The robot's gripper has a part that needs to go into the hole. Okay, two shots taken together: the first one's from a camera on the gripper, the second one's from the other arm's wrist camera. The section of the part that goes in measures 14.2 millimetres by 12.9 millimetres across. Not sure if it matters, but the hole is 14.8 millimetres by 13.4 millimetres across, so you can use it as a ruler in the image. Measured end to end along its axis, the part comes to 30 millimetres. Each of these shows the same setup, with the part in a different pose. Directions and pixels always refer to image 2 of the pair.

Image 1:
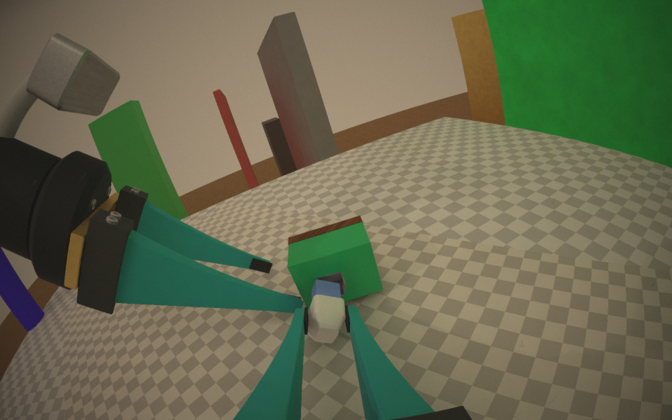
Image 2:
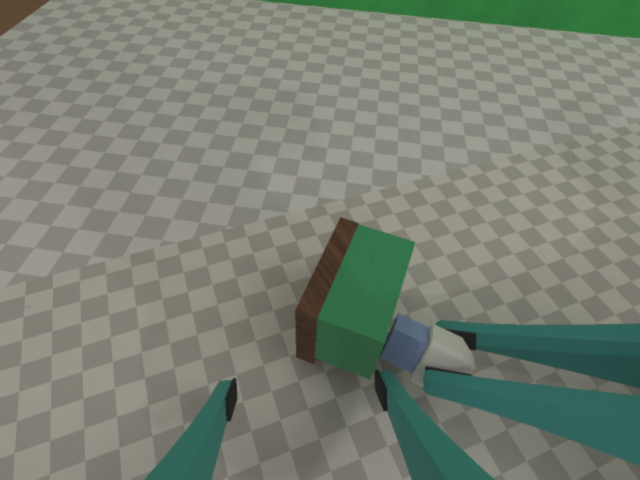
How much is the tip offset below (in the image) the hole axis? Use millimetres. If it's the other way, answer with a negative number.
4.0
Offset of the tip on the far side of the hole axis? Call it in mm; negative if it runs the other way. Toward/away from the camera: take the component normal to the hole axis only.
-2.2
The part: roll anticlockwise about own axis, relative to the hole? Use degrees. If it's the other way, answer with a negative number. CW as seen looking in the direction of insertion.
-33
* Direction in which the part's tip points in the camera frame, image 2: [-0.90, -0.41, 0.17]

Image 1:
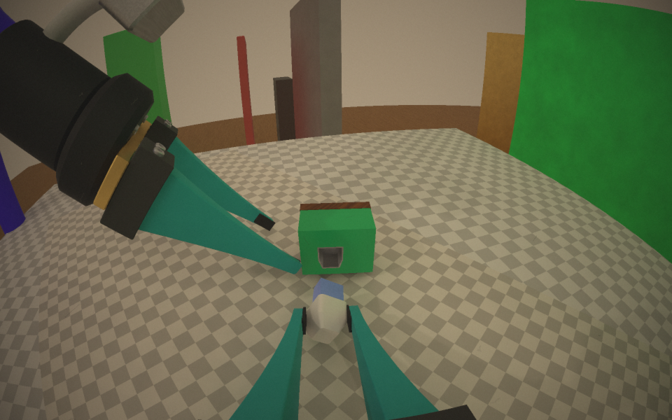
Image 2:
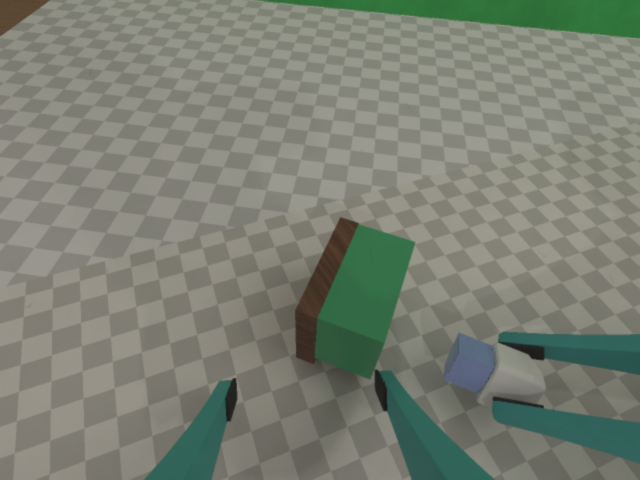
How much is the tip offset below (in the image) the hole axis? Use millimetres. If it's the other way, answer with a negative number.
3.5
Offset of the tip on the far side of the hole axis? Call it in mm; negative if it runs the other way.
-0.1
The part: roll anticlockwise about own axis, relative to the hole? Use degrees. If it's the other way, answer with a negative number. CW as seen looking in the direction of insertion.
-28
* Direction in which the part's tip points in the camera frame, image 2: [-0.92, -0.34, 0.21]

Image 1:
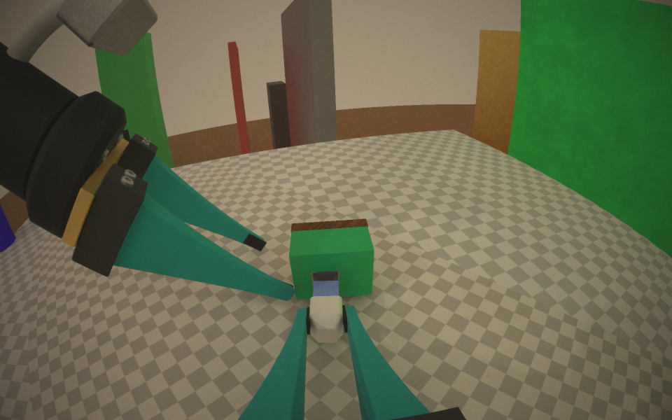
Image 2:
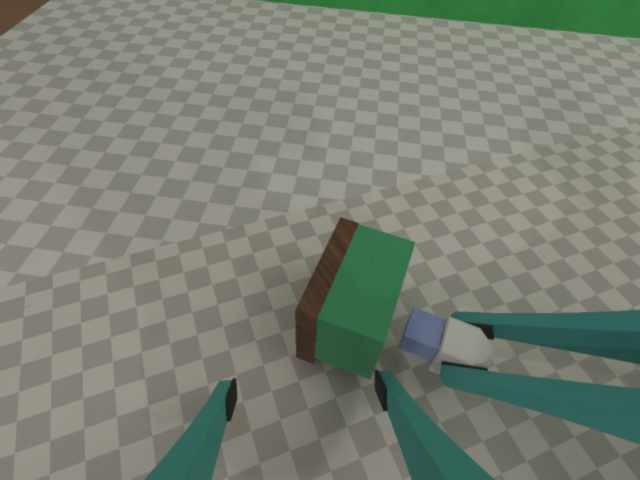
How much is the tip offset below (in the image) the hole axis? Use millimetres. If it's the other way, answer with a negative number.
0.0
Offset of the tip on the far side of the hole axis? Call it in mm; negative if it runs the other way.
0.0
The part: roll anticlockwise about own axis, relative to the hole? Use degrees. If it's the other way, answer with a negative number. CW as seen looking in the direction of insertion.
-1
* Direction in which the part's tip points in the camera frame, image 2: [-0.92, -0.34, 0.22]
